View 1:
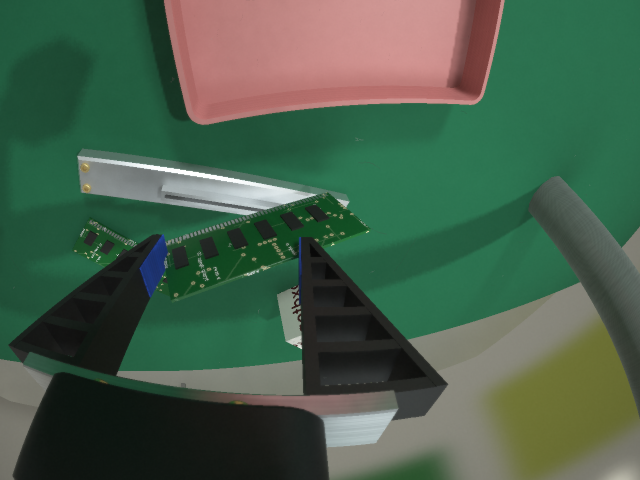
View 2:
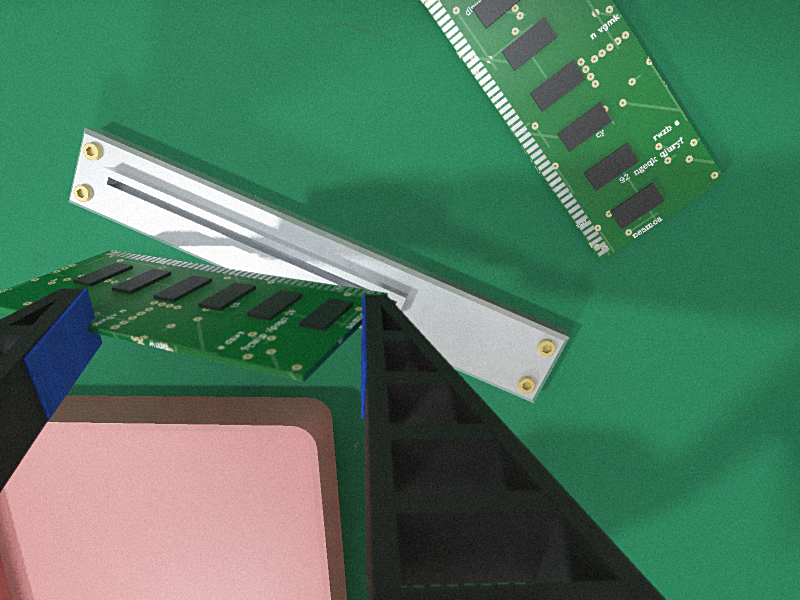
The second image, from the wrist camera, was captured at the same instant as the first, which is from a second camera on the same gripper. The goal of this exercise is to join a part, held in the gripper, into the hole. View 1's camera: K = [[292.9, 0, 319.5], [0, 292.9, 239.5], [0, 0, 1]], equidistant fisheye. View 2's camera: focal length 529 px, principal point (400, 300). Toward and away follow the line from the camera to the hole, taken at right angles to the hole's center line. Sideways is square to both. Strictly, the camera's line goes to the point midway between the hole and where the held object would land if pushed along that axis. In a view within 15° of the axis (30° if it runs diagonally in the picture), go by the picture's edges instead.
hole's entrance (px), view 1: (248, 208)
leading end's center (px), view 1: (248, 215)
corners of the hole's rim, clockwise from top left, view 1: (167, 194), (321, 218), (319, 221), (167, 198)
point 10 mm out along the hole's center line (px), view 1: (249, 220)
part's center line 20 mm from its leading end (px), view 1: (262, 236)
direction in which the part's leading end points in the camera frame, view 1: [-0.49, -0.55, 0.68]
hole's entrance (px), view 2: (251, 242)
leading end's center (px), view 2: (235, 271)
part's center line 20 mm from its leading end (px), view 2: (184, 299)
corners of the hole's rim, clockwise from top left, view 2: (112, 178), (392, 299), (389, 306), (111, 186)
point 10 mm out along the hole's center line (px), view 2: (238, 248)
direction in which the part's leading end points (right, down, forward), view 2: [0.37, -0.39, 0.84]
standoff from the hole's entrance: 12.7 mm
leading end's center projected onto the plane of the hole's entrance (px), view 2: (252, 262)
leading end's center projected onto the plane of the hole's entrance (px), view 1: (247, 200)
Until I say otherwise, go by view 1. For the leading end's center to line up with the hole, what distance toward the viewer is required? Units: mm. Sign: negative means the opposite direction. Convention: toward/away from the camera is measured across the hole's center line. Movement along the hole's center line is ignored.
-6.2
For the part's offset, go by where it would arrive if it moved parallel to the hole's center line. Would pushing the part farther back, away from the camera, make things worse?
No
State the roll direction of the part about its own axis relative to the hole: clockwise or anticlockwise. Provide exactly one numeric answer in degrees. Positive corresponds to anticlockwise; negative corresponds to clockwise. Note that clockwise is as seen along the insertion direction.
21
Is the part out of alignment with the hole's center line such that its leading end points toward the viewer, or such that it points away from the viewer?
away
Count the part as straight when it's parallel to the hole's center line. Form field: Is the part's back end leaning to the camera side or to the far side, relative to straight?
The back end leans 11° to the camera side.
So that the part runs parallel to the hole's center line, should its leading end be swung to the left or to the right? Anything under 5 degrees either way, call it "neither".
right
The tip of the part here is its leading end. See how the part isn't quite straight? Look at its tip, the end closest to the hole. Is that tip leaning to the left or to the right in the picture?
Left
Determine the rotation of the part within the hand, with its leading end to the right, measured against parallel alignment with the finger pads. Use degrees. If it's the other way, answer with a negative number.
-26
